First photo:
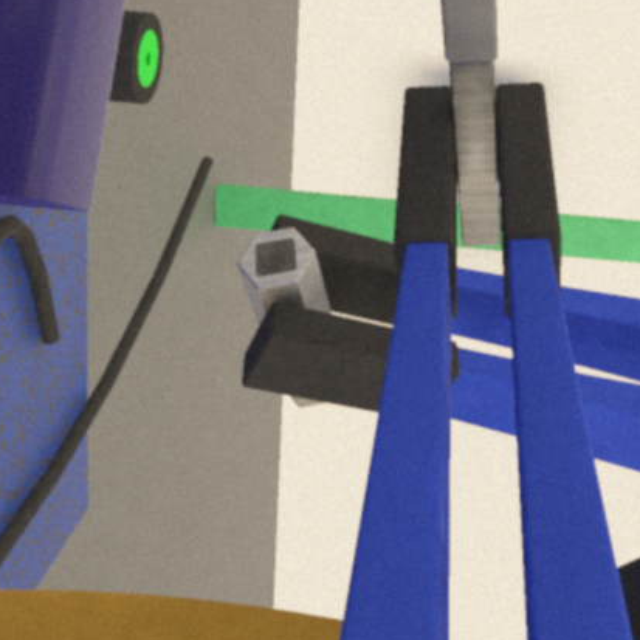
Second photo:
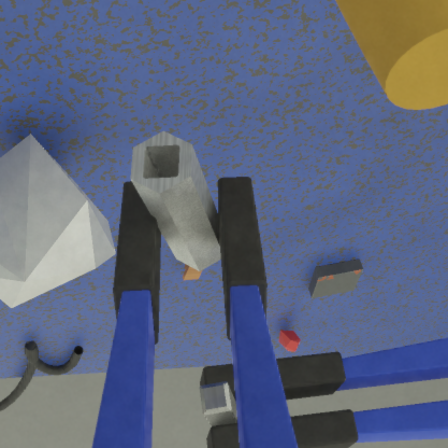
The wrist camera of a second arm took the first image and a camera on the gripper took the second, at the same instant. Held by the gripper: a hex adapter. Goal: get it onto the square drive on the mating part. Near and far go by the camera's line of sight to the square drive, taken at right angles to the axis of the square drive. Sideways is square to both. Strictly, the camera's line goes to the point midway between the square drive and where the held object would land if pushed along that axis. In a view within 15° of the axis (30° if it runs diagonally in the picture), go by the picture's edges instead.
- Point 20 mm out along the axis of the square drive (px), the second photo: [203, 377]
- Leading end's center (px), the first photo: [275, 257]
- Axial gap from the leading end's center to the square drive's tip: 2.3 mm
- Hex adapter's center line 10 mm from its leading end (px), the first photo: [285, 288]
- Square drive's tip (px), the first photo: [481, 233]
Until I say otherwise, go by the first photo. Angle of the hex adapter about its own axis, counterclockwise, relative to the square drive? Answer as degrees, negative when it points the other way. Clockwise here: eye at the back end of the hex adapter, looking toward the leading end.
-9.8
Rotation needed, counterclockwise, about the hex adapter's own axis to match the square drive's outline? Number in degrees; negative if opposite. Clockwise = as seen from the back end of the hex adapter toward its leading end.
+9.8
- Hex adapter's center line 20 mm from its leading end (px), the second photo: [185, 211]
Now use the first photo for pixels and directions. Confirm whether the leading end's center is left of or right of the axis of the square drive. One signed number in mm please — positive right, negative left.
-34.4
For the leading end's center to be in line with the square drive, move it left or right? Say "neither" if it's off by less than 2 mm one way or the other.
Right
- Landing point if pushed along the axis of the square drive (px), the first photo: [273, 248]
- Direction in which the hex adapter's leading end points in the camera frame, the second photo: [0.15, 0.45, 0.88]
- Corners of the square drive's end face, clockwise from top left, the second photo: [201, 387], [224, 383], [228, 407], [204, 411]
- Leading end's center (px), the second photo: [200, 245]
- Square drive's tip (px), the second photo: [214, 397]
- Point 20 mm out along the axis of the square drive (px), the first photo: [484, 301]
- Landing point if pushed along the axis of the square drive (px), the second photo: [202, 249]
